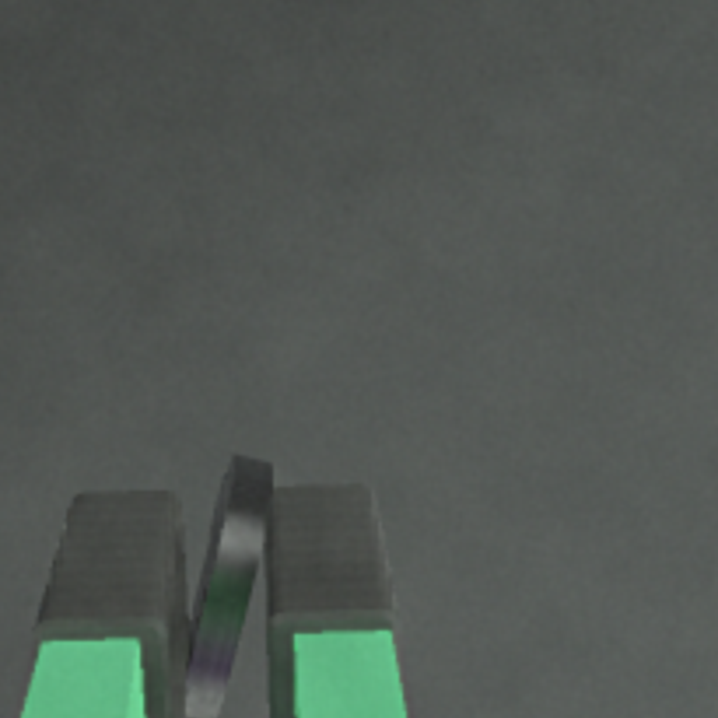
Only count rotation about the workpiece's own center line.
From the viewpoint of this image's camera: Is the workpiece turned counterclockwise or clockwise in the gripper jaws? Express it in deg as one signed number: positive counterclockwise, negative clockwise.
-16
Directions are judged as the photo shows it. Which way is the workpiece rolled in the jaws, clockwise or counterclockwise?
Clockwise
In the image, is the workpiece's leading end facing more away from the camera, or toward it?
Away
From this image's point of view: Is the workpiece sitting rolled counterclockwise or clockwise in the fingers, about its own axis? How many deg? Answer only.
16 degrees clockwise
